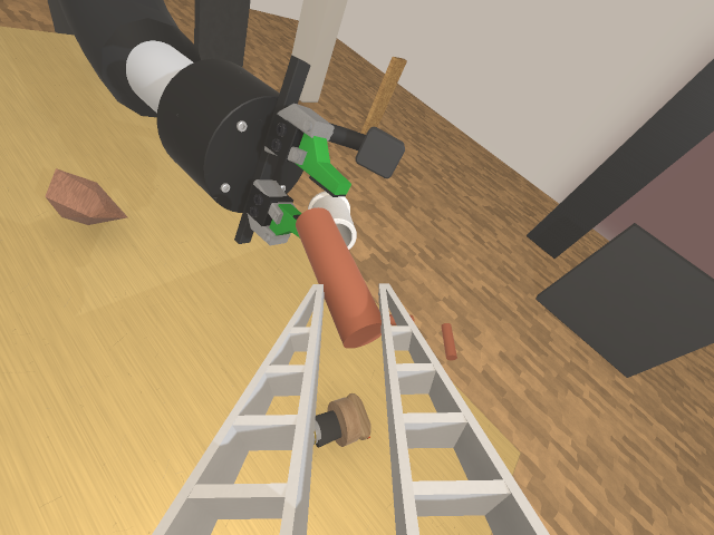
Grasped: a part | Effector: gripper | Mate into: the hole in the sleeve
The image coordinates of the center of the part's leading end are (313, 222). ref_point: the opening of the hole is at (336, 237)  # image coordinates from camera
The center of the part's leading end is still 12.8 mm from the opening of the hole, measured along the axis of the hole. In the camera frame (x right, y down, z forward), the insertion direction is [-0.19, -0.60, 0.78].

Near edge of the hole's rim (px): (333, 223)
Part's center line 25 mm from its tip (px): (336, 271)
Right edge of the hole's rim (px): (352, 234)
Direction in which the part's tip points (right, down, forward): [-0.38, -0.76, 0.53]
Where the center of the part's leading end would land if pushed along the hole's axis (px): (311, 207)
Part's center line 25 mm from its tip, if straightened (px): (319, 259)
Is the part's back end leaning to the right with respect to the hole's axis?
Yes
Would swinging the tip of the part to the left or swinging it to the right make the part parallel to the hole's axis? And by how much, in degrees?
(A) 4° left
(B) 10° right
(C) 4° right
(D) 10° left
B
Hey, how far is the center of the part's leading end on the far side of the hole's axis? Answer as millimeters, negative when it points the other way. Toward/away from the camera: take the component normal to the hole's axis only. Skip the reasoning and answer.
-17.3
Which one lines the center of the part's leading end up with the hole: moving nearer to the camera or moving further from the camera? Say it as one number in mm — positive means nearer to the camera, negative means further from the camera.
-17.3
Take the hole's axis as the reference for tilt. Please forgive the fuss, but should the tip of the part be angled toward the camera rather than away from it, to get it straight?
No
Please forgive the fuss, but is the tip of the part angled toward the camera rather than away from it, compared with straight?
Yes
